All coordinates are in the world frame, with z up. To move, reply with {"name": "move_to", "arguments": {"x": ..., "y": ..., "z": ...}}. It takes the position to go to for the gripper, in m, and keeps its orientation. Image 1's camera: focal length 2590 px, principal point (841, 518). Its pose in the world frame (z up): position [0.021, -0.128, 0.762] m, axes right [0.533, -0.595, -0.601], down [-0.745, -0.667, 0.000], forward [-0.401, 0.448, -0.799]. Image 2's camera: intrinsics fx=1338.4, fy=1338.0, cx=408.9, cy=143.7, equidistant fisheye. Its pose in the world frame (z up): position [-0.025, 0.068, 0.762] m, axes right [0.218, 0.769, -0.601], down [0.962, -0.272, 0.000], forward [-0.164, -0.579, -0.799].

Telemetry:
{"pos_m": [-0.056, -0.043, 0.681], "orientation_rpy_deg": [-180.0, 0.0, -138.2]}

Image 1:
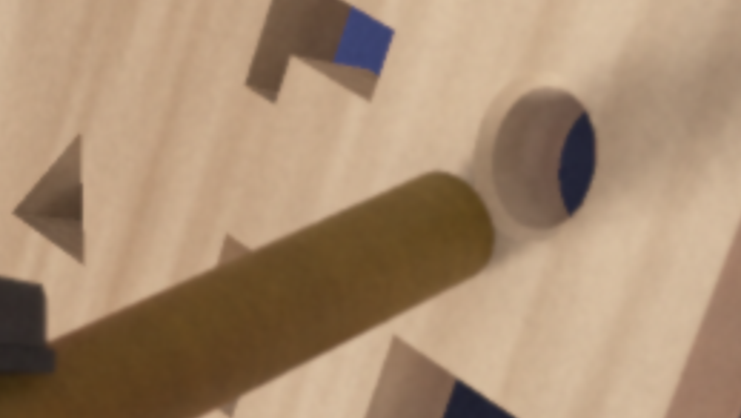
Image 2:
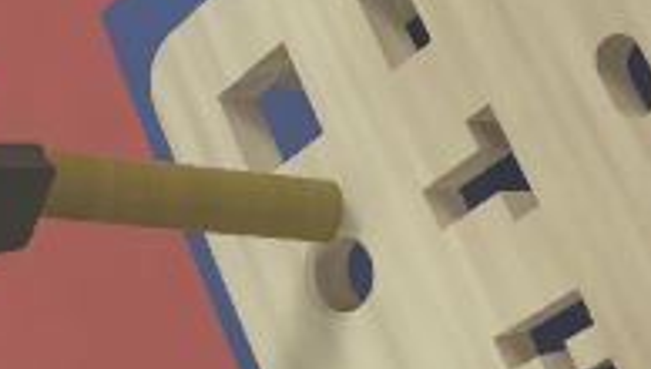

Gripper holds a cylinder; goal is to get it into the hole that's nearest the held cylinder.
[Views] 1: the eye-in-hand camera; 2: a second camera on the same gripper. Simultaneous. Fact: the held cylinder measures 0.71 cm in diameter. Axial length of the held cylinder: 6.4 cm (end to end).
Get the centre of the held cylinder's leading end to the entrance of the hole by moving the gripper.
{"name": "move_to", "arguments": {"x": -0.049, "y": -0.045, "z": 0.679}}
